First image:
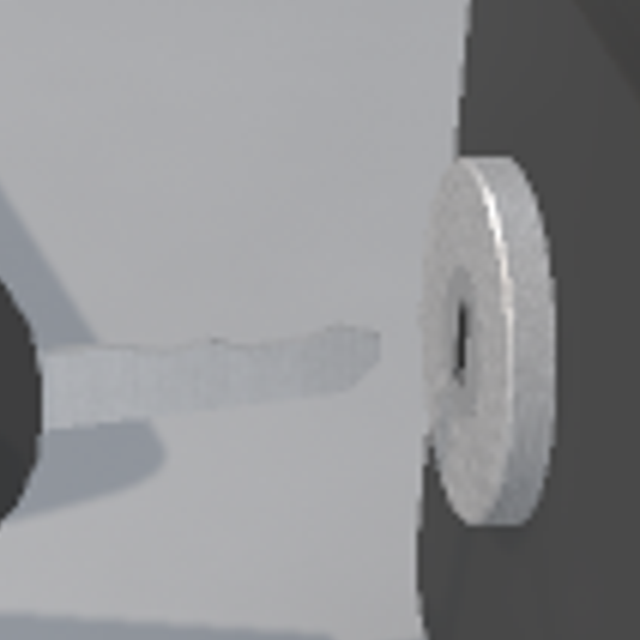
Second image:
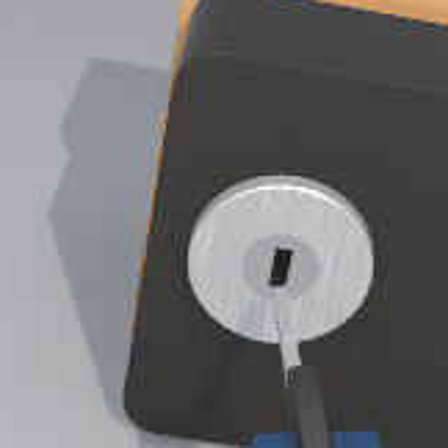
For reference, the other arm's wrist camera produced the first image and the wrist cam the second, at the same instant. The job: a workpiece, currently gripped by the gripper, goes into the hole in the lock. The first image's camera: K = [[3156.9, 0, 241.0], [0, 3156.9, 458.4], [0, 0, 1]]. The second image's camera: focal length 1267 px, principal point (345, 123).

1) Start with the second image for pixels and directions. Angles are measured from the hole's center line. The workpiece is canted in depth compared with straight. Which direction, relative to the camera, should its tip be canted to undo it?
Away from the camera
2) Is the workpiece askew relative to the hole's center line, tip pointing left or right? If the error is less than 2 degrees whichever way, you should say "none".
left
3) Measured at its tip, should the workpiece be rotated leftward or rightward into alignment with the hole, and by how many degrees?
Rightward, 7°
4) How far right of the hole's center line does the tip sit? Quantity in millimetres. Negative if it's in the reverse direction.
0.1
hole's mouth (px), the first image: (461, 342)
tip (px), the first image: (376, 345)
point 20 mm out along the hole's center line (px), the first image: (220, 352)
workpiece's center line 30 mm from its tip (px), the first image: (17, 389)
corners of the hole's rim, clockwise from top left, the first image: (462, 294), (469, 311), (461, 390), (454, 372)
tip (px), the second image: (279, 291)
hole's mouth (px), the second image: (280, 268)
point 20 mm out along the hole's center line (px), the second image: (276, 339)
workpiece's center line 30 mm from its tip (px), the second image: (301, 417)
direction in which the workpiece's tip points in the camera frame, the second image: [-0.14, -0.46, 0.88]
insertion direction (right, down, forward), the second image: [-0.02, -0.42, 0.91]
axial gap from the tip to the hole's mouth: 7.1 mm
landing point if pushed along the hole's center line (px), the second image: (280, 267)
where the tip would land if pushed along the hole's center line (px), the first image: (462, 342)
